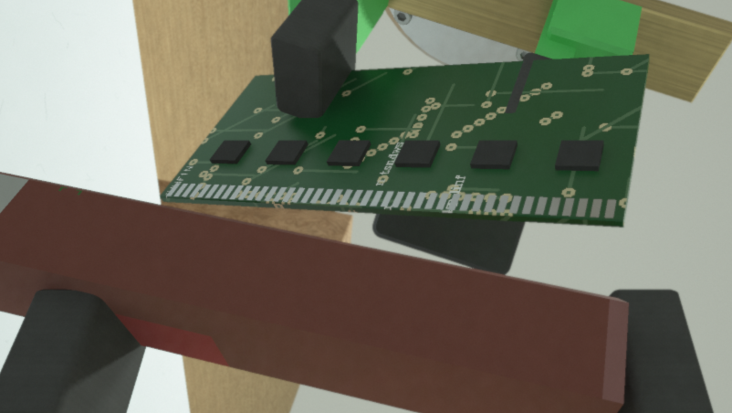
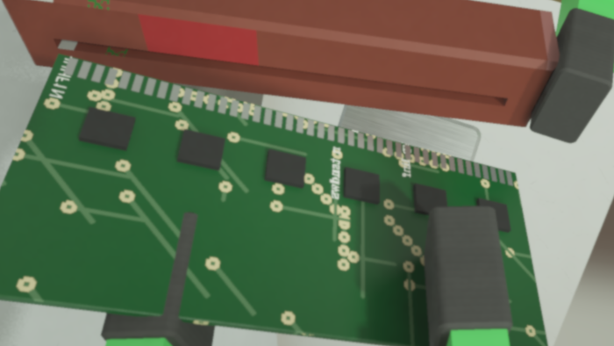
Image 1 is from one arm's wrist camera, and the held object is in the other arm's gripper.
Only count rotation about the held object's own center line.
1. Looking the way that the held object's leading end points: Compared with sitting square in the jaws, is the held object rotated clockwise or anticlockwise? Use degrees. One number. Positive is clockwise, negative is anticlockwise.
24
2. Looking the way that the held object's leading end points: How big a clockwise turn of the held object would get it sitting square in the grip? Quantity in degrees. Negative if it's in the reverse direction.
-24
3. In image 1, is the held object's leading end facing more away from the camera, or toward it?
Toward
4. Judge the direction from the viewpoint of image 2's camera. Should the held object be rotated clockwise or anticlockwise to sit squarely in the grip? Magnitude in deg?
Anticlockwise, 24°
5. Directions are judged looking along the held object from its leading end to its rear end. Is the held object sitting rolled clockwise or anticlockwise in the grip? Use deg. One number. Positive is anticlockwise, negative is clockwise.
24
